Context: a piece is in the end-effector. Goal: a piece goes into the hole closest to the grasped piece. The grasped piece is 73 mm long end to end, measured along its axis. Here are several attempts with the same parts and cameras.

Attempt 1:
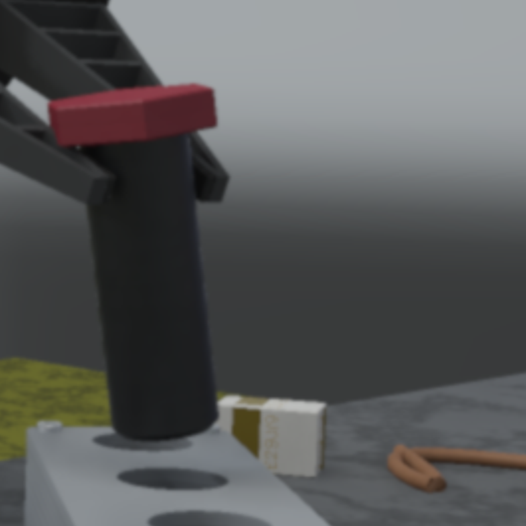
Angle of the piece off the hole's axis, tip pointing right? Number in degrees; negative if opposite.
8

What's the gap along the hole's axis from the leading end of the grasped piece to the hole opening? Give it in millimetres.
11.2 mm

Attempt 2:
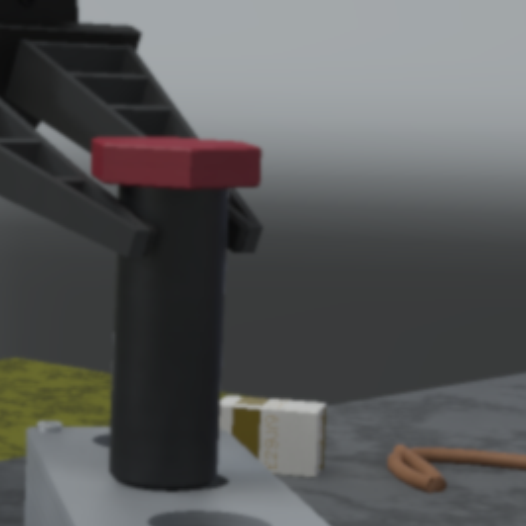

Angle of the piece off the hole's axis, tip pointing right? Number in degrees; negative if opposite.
0

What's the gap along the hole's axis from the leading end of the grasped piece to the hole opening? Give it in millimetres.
0.5 mm

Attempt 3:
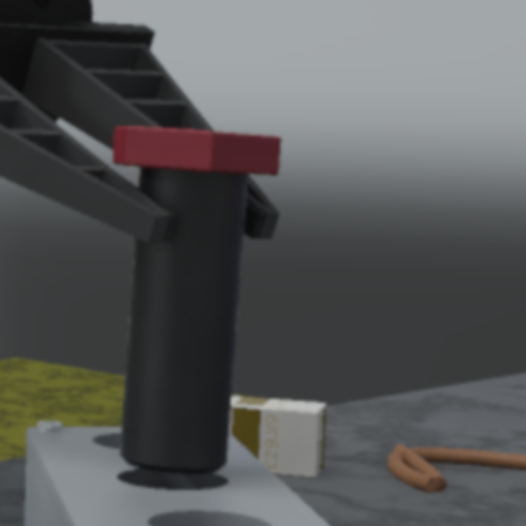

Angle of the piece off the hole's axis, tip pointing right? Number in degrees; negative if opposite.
-2

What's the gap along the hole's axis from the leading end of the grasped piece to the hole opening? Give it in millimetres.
2.9 mm
